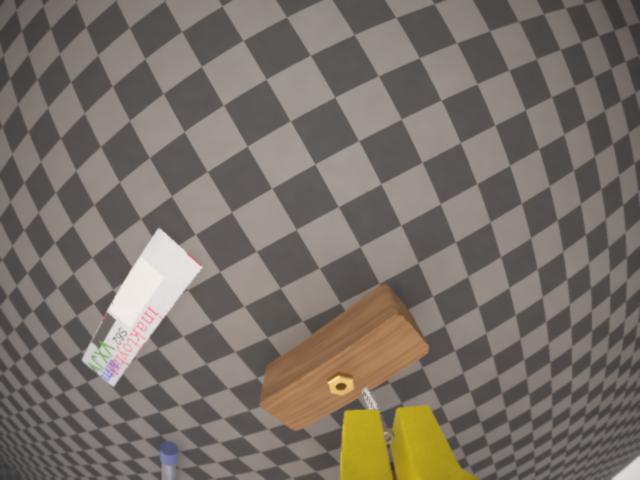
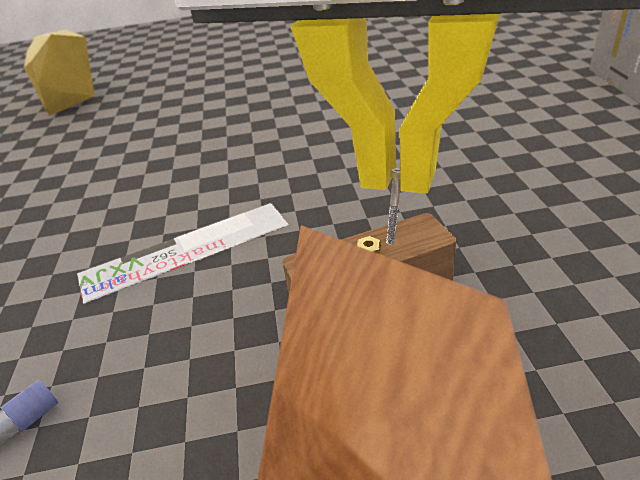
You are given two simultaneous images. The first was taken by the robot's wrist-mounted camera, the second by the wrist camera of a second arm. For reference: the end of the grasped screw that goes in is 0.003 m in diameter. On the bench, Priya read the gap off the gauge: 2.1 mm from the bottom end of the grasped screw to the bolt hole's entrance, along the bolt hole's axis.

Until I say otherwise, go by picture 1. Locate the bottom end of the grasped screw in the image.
(366, 390)
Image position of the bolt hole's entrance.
(341, 386)
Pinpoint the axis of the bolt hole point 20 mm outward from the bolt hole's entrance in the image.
(346, 431)
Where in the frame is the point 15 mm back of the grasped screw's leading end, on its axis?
(376, 415)
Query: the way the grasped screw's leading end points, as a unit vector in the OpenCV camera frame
[-0.07, -0.06, 1.00]
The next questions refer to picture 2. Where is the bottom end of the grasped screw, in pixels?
(390, 242)
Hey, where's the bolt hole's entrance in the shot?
(368, 243)
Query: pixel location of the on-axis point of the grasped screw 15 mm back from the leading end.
(394, 203)
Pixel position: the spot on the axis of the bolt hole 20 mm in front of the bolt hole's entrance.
(366, 197)
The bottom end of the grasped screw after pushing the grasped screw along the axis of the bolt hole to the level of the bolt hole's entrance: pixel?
(390, 247)
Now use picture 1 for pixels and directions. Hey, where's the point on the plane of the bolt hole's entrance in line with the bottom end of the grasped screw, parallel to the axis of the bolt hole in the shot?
(365, 386)
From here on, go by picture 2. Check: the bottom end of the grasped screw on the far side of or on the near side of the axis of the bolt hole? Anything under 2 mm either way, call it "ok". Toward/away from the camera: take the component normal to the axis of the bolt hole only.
near side
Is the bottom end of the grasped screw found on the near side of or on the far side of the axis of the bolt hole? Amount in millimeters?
near side, 2.7 mm
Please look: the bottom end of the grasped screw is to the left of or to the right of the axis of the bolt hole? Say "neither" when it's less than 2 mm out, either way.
right
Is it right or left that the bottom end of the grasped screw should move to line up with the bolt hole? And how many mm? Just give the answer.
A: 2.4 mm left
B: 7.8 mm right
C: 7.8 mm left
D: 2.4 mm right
C
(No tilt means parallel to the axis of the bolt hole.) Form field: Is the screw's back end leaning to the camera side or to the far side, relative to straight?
The back end leans 13° to the far side.
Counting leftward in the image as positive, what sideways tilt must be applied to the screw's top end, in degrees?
6°
